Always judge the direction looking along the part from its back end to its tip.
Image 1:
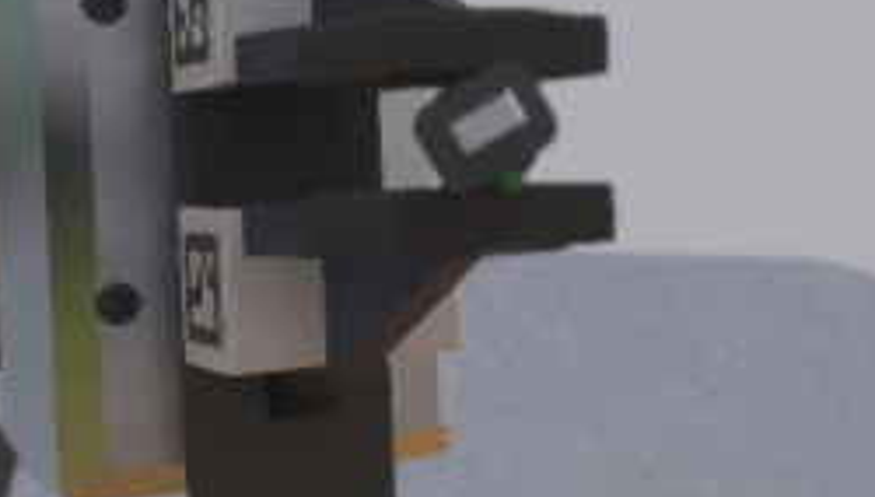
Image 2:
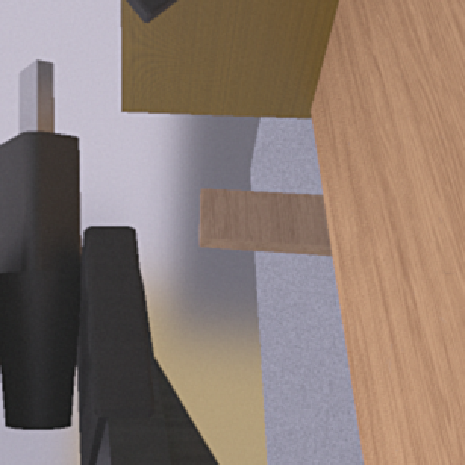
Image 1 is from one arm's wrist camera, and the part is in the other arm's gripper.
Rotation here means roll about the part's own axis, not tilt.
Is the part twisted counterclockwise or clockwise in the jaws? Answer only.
clockwise
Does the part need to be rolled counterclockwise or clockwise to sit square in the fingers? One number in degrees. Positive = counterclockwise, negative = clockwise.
+28
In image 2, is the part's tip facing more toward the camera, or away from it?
away
